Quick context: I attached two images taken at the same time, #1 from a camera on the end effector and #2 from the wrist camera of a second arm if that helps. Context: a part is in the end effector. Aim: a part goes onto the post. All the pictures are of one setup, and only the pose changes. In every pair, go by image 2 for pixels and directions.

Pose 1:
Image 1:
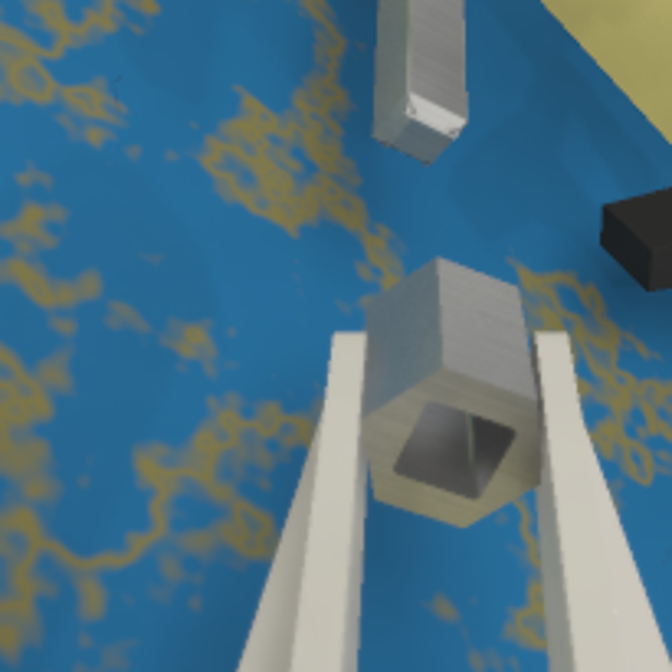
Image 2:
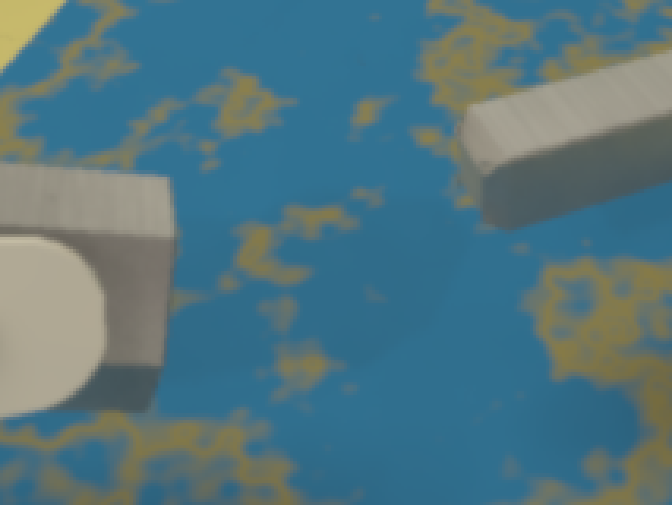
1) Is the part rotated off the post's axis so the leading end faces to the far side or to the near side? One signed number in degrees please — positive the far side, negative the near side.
5
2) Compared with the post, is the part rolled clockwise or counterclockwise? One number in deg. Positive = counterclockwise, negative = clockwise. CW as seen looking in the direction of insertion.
9
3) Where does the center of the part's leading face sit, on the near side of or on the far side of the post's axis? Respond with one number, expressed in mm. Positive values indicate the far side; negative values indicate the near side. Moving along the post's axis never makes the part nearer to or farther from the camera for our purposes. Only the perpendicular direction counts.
-3.1
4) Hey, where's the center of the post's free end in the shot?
(469, 174)

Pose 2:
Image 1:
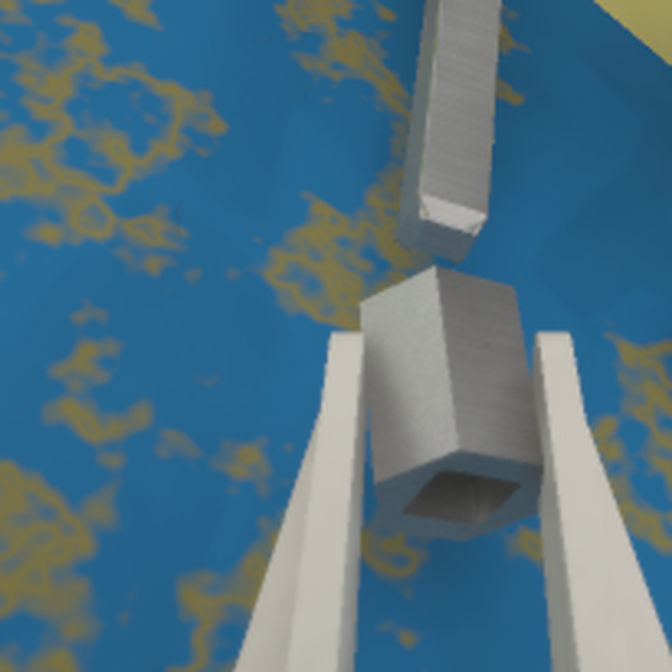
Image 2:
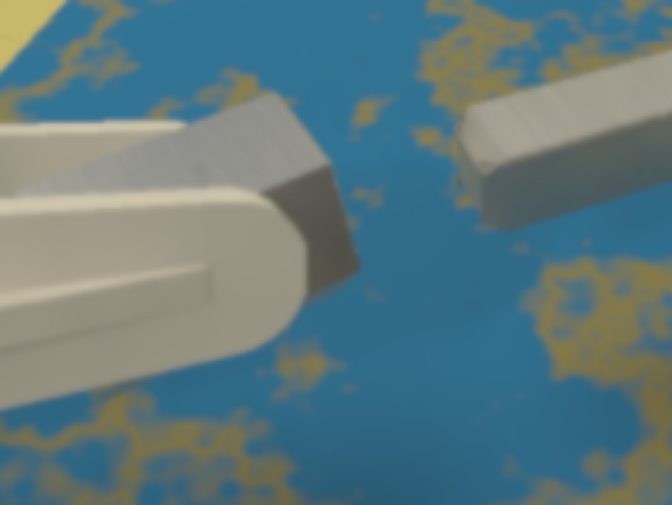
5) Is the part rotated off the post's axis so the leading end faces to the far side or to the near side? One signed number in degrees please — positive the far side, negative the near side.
8
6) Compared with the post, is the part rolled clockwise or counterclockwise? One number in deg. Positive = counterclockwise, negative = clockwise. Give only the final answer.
-7
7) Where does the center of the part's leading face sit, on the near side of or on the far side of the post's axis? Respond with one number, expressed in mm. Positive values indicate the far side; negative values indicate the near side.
-1.9
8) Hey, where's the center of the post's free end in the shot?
(469, 174)

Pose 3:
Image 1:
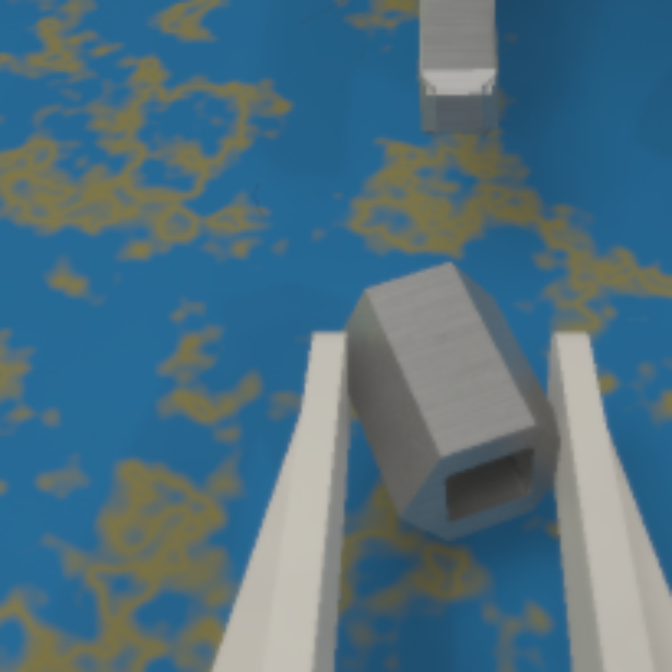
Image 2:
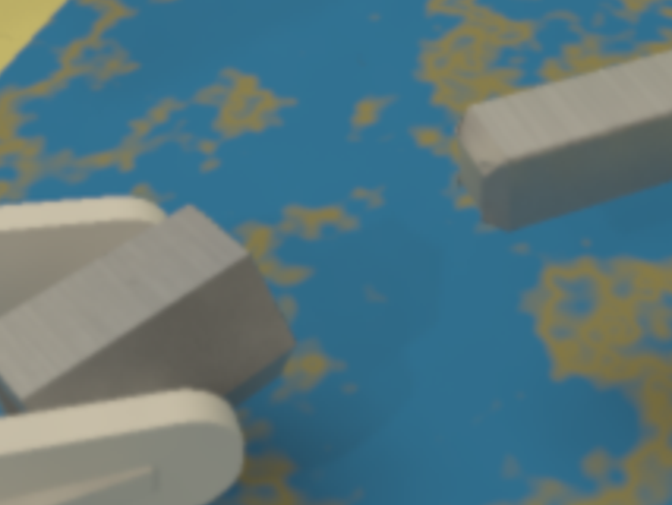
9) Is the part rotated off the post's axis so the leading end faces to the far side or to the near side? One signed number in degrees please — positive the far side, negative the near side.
14
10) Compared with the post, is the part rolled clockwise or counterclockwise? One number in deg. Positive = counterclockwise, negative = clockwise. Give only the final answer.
1
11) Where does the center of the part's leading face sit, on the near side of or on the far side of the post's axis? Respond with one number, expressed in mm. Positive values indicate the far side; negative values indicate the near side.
12.4
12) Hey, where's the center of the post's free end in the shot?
(469, 174)

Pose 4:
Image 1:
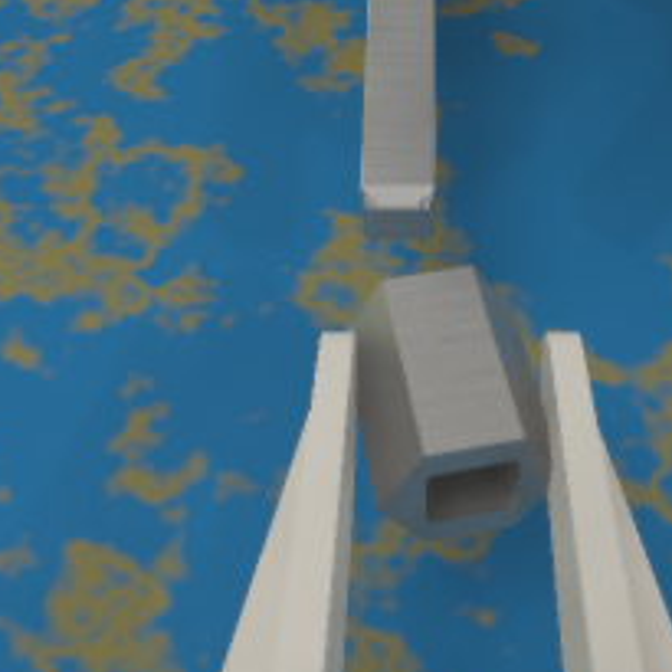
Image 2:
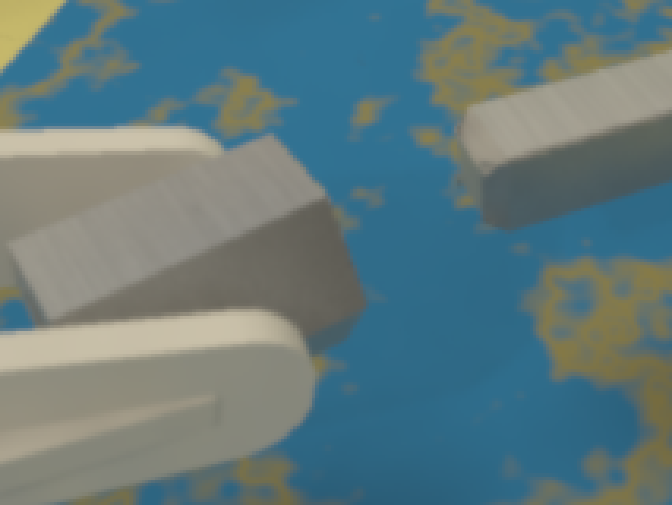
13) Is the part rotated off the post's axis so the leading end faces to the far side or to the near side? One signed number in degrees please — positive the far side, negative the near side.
8
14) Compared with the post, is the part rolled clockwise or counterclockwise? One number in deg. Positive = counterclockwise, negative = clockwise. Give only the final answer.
0
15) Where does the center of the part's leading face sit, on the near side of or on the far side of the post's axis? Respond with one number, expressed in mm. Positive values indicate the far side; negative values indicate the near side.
-3.5
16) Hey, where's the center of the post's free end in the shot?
(469, 174)
